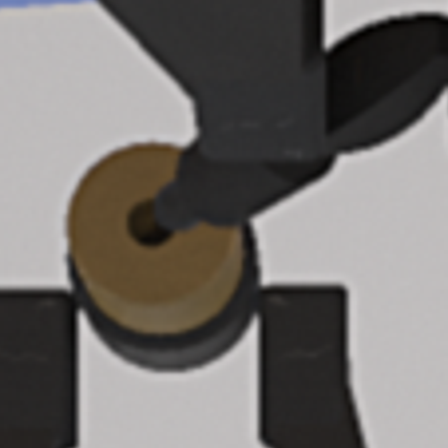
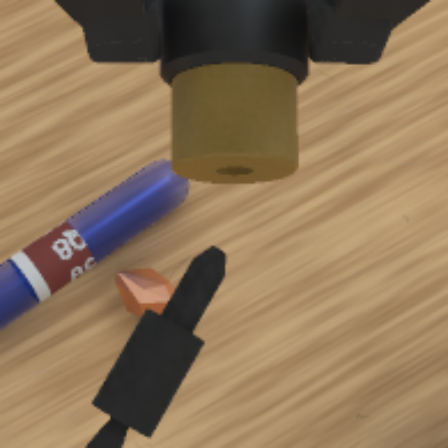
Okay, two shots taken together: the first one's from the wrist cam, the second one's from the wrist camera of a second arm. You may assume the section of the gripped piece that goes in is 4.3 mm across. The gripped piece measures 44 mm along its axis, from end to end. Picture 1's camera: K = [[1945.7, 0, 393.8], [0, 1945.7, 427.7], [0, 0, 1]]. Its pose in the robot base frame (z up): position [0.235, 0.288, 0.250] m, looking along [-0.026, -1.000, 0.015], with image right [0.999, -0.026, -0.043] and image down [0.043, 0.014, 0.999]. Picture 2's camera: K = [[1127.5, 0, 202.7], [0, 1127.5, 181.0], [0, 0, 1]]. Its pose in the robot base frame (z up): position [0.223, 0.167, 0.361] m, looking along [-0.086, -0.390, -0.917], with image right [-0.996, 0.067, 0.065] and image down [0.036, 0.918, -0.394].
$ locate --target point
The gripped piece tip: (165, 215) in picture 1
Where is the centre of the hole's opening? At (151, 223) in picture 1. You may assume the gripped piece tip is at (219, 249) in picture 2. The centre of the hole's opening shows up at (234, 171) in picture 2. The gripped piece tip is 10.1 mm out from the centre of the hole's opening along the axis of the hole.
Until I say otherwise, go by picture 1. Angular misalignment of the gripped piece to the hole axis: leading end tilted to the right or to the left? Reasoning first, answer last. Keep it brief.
Leading end at (165, 215)
30 mm back along its center line: (342, 104)
If it were straight, that would be at (130, 97)
The difference has a component of 203.8 px to the right
At about 13.99 px/mm, that's 203.8 / 13.99 = 14.6 mm
Its back end leans asin(14.6 / 30) = 29° that way, so its leading end points to the left
So: left
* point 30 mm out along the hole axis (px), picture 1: (117, 115)
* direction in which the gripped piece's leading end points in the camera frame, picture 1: [-0.53, 0.18, 0.83]
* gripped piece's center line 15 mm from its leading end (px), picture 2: (155, 360)
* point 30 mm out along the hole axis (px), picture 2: (236, 421)
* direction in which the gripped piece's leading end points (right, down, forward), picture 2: [0.50, -0.85, 0.17]
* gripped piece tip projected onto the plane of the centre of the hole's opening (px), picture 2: (218, 166)
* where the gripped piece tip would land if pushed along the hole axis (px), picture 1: (174, 246)
